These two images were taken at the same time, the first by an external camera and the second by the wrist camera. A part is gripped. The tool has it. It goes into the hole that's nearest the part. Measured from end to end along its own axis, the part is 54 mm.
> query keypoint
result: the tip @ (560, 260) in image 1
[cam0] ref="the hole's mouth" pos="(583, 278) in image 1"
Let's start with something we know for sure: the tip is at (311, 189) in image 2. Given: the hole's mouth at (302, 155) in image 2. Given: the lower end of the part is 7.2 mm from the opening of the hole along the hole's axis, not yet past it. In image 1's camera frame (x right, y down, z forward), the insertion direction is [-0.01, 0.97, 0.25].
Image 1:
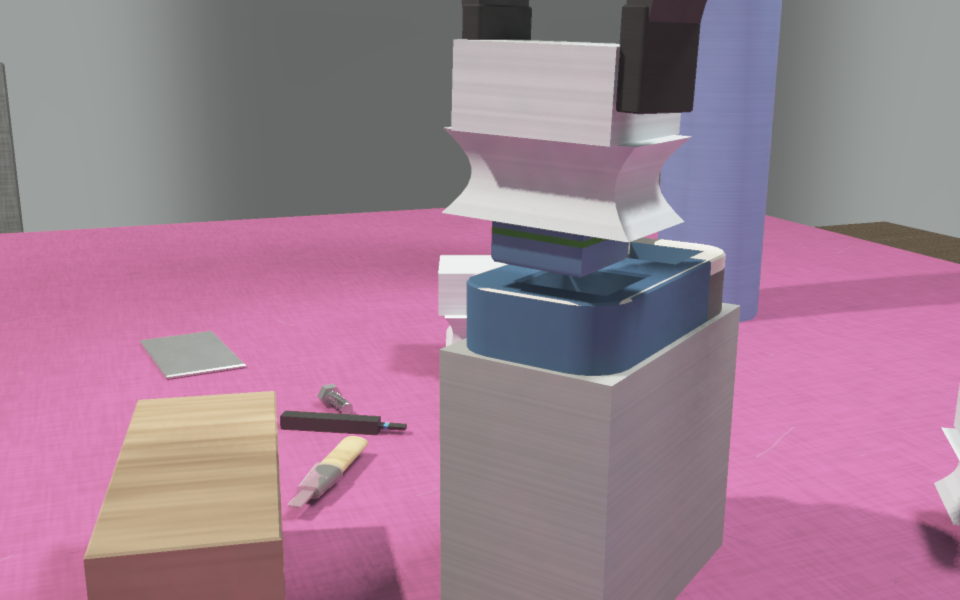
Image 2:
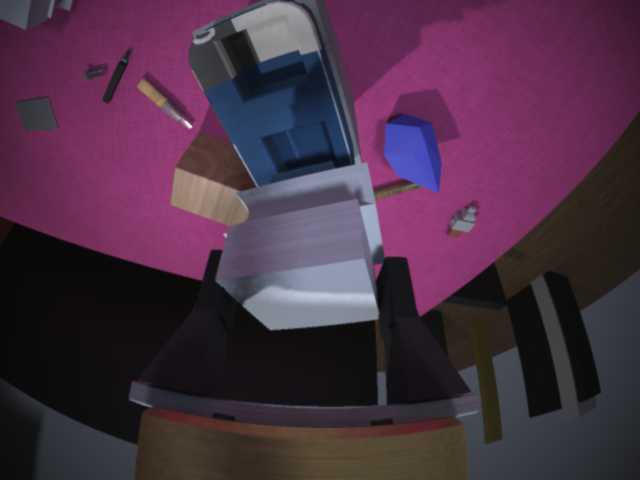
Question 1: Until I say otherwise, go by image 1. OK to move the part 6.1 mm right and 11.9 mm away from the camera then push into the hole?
Yes. It's already straight, so go ahead.

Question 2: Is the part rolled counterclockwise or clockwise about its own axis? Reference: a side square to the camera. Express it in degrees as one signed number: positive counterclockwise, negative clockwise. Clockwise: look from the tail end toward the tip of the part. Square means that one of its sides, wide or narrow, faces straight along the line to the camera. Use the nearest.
-29

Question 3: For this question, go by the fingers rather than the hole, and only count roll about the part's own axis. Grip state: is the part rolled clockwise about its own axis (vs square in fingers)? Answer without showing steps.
no

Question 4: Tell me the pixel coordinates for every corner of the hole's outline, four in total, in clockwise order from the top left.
(516, 281), (564, 263), (647, 275), (604, 294)

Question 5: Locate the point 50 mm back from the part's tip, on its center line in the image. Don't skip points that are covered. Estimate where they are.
(571, 59)

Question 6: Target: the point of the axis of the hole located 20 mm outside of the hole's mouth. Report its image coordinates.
(585, 204)

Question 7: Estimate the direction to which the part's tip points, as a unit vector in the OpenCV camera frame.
[-0.03, 0.96, 0.27]

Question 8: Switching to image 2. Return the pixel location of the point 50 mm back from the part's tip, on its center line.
(306, 293)

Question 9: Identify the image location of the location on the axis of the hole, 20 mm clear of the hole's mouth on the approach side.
(297, 185)

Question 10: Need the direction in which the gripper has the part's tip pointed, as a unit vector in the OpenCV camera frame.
[0.01, -0.77, 0.63]

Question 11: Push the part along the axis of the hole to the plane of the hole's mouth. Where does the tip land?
(312, 179)

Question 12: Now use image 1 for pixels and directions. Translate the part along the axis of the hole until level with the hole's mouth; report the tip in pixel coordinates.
(559, 288)

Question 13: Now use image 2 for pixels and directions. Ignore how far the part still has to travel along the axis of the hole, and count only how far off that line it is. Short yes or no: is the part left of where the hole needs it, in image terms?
No

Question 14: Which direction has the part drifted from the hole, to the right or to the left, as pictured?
It has drifted to the right.

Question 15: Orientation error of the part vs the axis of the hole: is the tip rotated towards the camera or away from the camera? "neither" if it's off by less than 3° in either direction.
neither

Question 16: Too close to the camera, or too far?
Too far.

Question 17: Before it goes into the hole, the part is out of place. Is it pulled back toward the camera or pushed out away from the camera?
Pushed out
